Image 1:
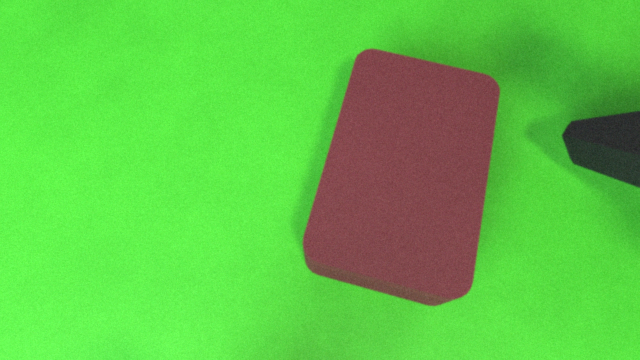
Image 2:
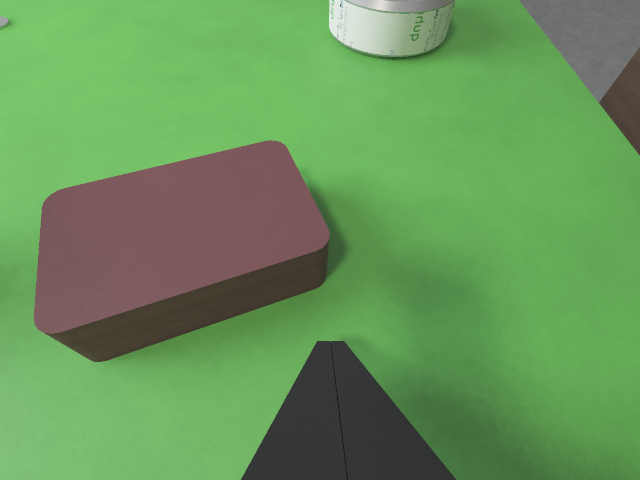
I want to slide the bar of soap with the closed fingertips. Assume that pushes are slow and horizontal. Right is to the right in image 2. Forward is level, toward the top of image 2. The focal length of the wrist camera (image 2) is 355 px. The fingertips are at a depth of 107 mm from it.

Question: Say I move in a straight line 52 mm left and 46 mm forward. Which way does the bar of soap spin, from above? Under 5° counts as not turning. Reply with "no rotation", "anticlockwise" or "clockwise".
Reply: no rotation

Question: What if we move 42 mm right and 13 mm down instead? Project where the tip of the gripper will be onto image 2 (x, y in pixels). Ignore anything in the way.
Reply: (453, 376)

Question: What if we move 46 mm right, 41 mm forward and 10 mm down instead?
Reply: (444, 265)

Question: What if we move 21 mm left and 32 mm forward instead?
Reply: (268, 271)

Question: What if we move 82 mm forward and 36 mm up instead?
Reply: (330, 96)

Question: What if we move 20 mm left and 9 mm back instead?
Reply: (259, 395)
